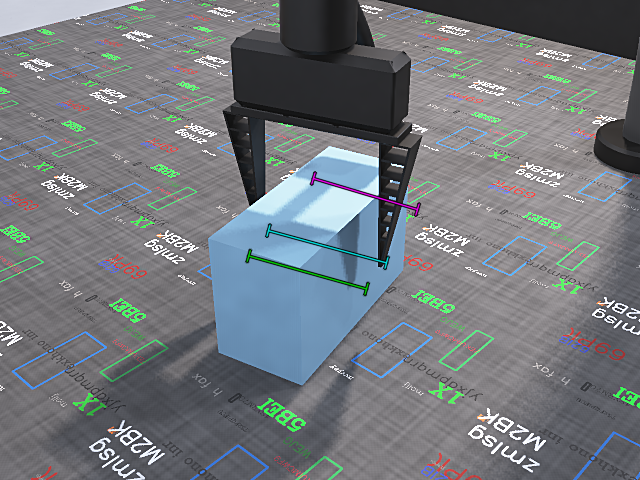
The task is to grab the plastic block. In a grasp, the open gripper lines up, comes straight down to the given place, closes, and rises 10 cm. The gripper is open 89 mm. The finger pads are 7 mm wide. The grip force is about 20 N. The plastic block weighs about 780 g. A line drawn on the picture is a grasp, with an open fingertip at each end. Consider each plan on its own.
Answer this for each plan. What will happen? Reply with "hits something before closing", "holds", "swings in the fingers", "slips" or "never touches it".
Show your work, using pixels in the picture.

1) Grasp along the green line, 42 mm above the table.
Open fingertips: (248, 255) and (366, 288)
Way in: clear.
The fingers overlap it by 47 mm from their tips.
Width at the pads: 65 mm
Once gripped, the pads press on it head-on.
Weight: about 780 g
Center of mass: (316, 256), 17 mm horizontally from the middle of where it's gripped
The pads can hold that.
Answer: holds

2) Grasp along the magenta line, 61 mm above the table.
Open fingertips: (313, 178) and (417, 209)
Way in: clear.
The fingers overlap it by 29 mm from their tips.
Width at the pads: 65 mm
Once gripped, the pads press on it head-on.
Weight: about 780 g
Center of mass: (316, 256), 70 mm horizontally from the middle of where it's gripped
That's more twist than the pads can resist.
Answer: swings in the fingers
